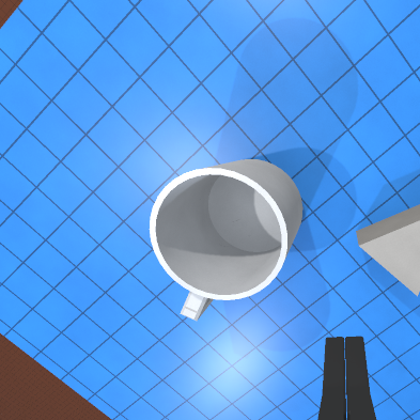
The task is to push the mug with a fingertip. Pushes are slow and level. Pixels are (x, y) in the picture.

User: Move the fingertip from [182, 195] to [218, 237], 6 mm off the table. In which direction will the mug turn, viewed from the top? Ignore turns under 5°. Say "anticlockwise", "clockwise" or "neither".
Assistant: anticlockwise
